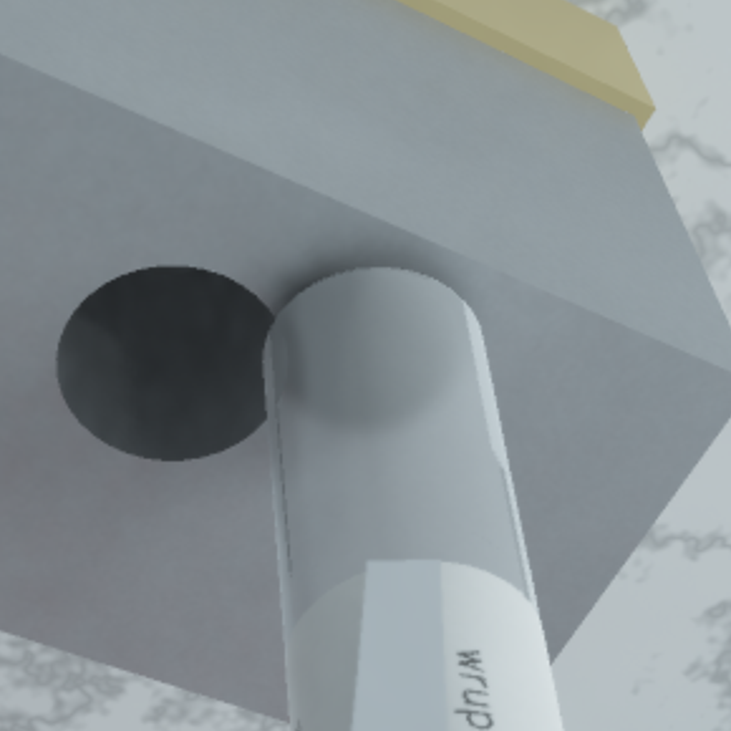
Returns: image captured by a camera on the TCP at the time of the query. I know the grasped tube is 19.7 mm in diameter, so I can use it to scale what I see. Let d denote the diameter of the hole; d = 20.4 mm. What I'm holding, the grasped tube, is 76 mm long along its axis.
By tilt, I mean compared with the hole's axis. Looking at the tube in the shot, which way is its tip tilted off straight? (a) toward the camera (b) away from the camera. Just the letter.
a

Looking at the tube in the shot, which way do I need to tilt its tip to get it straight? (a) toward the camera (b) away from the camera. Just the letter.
b

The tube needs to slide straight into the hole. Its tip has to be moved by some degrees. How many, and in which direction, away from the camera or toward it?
5 degrees, away from the camera.

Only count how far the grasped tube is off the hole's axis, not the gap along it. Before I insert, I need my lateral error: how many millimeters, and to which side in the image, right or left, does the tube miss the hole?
17.7 mm, right

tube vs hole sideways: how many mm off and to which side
17.7 mm, right

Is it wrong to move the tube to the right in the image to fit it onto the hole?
Yes
